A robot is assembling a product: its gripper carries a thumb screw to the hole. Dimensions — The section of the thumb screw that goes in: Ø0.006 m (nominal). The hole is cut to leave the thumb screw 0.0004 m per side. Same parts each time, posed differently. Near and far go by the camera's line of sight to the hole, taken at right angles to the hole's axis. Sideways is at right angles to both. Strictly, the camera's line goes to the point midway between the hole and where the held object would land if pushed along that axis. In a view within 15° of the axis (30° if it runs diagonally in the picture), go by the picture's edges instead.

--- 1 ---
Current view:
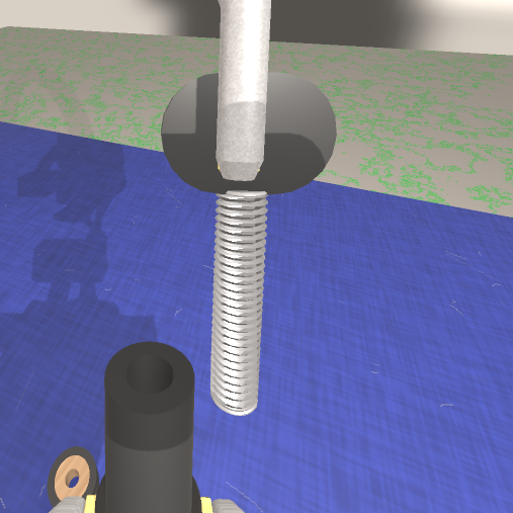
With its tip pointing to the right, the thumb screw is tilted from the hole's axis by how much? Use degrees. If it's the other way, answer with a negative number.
0
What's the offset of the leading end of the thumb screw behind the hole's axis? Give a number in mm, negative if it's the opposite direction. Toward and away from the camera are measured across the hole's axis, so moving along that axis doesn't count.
-2.1
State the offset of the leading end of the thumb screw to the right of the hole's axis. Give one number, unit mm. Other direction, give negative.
11.0
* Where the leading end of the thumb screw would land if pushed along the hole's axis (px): [233, 396]
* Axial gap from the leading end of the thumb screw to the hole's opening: 0.2 mm

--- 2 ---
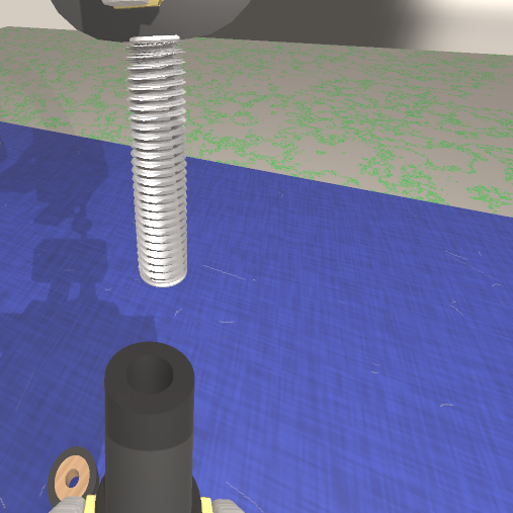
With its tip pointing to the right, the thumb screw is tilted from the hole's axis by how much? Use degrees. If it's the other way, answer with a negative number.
3
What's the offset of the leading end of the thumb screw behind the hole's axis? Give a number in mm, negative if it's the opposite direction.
-3.5
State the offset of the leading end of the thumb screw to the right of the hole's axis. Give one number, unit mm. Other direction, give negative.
1.6
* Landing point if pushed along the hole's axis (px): [161, 395]
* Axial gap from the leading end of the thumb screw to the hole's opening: 16.6 mm

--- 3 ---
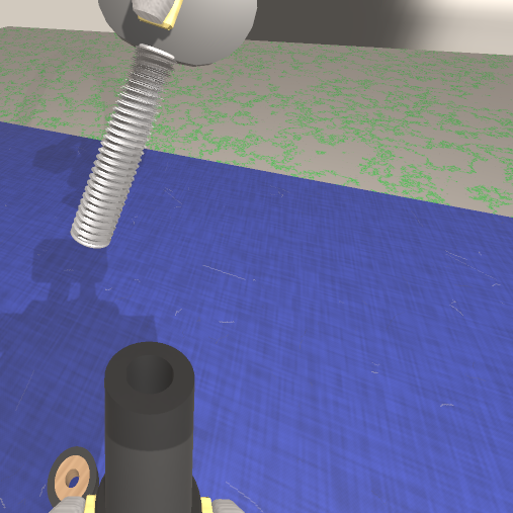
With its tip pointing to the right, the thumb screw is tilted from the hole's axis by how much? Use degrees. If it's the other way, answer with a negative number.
-19
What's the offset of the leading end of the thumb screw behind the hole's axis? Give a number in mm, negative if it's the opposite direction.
3.9
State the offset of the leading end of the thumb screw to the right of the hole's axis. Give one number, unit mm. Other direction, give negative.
-8.2
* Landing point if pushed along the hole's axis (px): [91, 355]
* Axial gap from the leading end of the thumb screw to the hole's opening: 18.1 mm

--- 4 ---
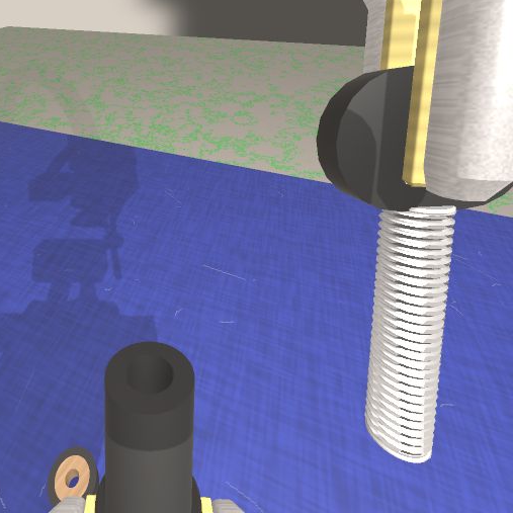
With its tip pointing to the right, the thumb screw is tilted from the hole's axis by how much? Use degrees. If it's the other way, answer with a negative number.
2
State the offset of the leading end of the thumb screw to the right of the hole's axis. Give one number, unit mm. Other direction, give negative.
28.7
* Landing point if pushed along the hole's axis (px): [396, 437]
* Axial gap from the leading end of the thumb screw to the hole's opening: 0.3 mm

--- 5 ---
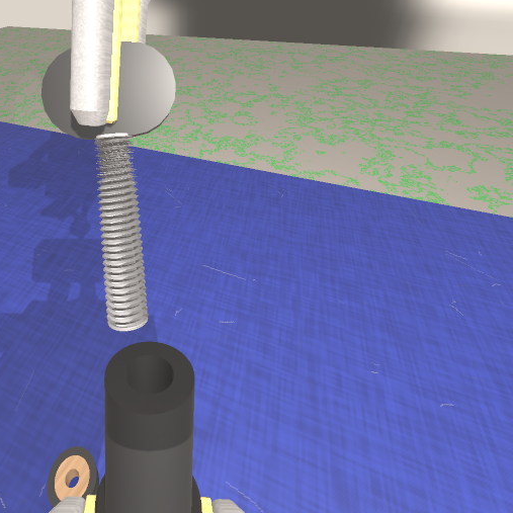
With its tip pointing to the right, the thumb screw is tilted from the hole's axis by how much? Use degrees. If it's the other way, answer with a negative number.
5
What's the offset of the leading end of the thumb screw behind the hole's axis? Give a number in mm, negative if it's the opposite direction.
2.7
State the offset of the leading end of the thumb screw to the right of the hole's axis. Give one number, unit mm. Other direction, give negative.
-3.1
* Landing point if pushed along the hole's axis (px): [128, 358]
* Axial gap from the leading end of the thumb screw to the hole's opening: 5.8 mm

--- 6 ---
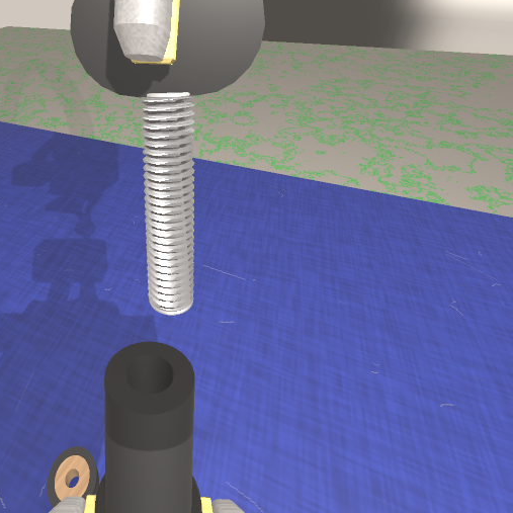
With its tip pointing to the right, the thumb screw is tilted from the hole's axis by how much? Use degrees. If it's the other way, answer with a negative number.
2
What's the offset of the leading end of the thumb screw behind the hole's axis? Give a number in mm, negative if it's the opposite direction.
-0.9
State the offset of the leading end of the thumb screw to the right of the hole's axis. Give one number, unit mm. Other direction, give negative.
2.7
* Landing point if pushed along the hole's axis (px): [169, 379]
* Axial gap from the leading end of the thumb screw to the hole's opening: 11.4 mm

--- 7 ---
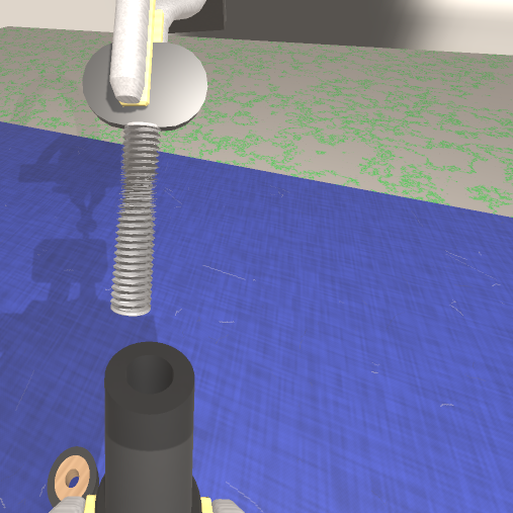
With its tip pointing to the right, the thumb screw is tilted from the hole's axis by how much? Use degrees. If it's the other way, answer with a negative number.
-3
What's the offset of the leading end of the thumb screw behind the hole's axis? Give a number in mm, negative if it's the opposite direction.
2.9
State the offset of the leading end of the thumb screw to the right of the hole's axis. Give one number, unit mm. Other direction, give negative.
-2.7
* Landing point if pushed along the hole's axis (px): [130, 357]
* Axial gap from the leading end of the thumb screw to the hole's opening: 7.6 mm

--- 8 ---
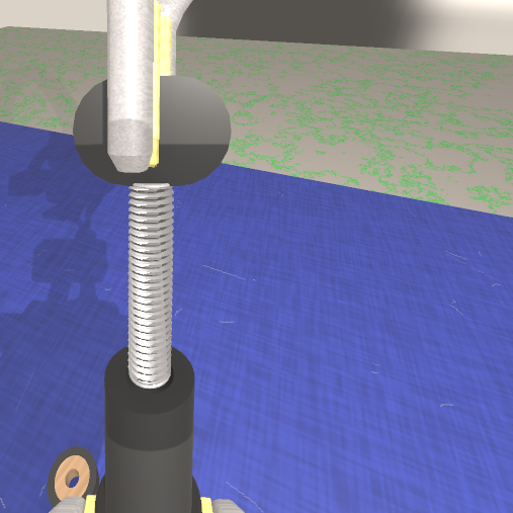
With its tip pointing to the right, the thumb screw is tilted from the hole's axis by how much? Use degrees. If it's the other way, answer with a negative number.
0
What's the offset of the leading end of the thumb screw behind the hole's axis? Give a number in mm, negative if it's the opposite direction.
0.0
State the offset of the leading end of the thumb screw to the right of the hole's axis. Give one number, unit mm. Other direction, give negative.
0.0
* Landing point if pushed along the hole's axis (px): [149, 373]
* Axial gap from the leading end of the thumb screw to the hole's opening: 0.2 mm
